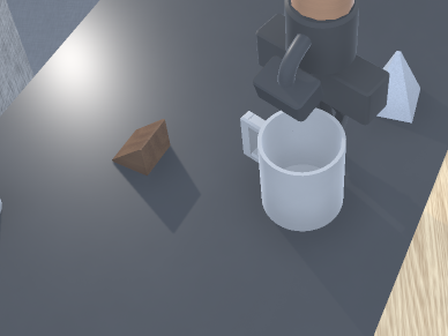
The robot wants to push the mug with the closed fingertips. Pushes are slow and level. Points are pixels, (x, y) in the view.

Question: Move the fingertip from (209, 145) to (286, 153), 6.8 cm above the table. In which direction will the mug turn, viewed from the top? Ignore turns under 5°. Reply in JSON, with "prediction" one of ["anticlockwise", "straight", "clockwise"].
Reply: {"prediction": "anticlockwise"}
